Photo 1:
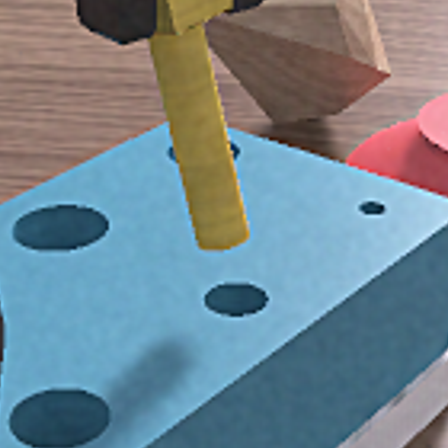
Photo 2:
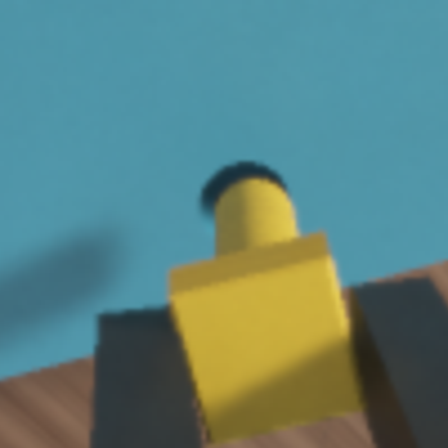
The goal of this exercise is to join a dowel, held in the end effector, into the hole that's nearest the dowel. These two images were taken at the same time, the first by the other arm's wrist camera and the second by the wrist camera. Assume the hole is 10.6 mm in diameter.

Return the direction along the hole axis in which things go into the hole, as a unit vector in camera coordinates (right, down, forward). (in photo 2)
[-0.12, -0.54, 0.83]
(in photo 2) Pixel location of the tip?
(253,219)
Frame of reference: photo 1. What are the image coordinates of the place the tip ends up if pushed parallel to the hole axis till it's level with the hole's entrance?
(224,292)
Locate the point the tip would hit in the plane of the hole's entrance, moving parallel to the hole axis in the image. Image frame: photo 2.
(242,181)
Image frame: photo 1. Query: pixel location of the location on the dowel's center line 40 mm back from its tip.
(168,1)
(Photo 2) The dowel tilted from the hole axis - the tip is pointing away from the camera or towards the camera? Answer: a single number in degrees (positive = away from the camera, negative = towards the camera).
13
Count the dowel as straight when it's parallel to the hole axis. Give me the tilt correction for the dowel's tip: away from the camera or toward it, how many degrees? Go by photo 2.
Toward the camera, 13°
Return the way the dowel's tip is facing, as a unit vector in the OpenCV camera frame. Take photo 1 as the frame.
[0.18, 0.87, 0.46]
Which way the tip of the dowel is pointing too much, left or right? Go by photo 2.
It points too much to the right.
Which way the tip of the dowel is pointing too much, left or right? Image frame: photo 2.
It points too much to the right.
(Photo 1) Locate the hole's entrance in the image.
(236,299)
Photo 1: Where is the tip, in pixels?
(223,239)
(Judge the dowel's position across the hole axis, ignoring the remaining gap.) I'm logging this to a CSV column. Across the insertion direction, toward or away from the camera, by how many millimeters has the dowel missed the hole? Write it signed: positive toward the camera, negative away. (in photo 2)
2.8
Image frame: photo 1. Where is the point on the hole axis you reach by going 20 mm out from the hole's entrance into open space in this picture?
(235,189)
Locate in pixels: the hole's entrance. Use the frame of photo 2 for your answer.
(244,204)
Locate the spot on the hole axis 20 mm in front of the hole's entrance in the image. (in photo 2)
(268,284)
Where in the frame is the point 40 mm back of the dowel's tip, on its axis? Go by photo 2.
(266,333)
